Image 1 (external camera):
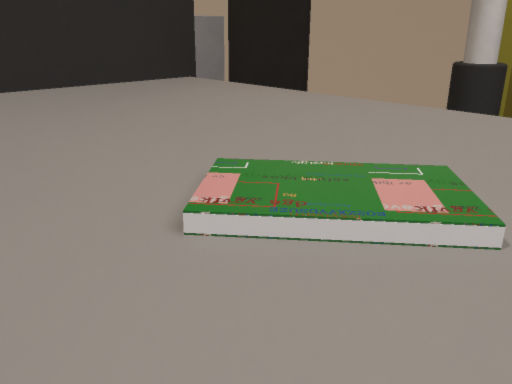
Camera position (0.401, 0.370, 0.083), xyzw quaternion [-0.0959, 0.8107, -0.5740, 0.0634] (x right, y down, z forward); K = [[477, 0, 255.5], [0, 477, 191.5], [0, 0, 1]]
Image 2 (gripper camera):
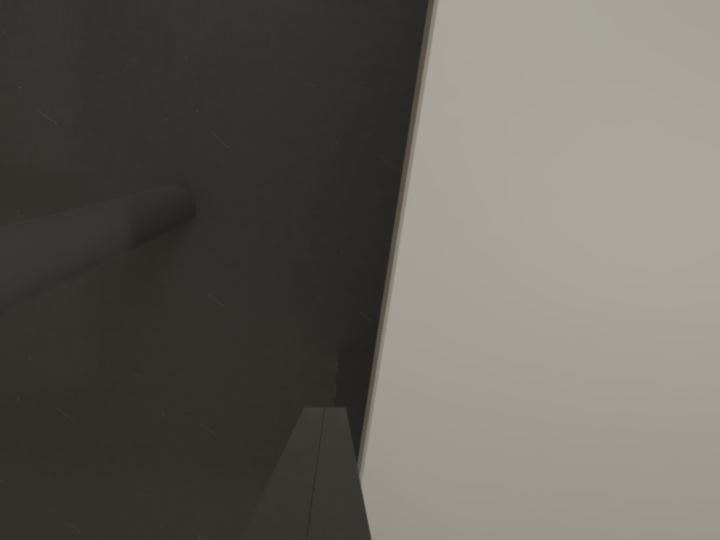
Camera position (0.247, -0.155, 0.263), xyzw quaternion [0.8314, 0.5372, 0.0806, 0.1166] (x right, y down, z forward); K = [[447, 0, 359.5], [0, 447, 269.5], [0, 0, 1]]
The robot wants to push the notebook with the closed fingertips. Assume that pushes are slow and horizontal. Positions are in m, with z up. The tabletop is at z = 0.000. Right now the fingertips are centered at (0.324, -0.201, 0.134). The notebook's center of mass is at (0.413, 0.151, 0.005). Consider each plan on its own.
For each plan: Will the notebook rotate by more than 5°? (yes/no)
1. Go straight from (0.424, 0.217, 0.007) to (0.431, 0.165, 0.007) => yes
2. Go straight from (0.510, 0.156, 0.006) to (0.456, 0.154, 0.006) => no
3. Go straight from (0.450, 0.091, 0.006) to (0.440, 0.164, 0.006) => yes
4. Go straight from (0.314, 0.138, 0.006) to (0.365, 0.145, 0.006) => no
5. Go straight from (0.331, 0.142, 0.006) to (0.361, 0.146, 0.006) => no
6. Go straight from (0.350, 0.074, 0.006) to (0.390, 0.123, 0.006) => yes
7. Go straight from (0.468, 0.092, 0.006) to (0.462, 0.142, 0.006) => yes
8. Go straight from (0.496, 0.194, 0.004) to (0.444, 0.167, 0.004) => no
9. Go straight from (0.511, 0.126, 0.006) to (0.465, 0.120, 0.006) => yes
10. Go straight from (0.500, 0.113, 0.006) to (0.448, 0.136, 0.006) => no
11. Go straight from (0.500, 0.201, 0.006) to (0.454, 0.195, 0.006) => yes
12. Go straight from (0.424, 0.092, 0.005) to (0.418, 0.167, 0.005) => yes
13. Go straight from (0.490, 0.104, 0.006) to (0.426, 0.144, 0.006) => yes
